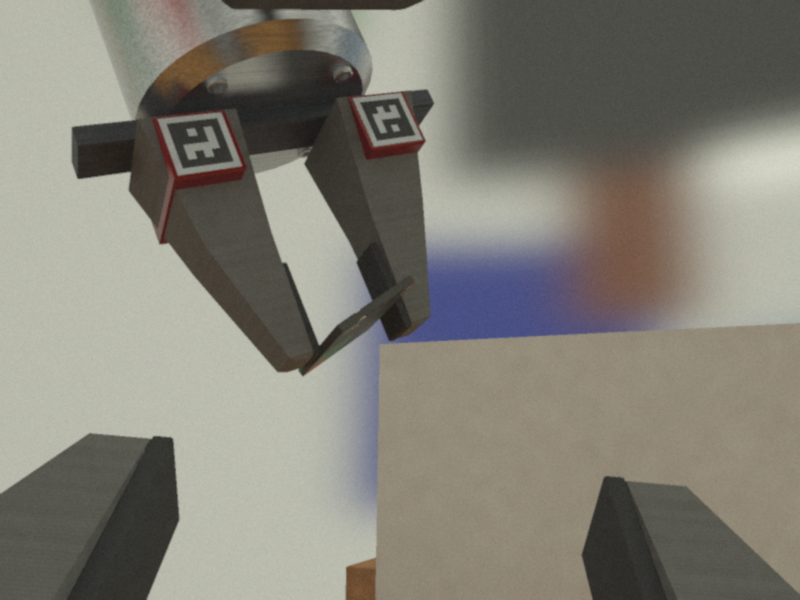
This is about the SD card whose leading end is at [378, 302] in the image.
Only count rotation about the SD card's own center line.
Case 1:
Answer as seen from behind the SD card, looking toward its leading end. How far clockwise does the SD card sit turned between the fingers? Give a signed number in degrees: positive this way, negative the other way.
+17.5

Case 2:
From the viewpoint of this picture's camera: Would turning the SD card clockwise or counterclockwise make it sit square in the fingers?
Clockwise

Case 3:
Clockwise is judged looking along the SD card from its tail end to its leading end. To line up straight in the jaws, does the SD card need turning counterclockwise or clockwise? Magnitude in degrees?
17.5° counterclockwise

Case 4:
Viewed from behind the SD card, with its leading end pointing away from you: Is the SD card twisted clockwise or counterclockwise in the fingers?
Clockwise
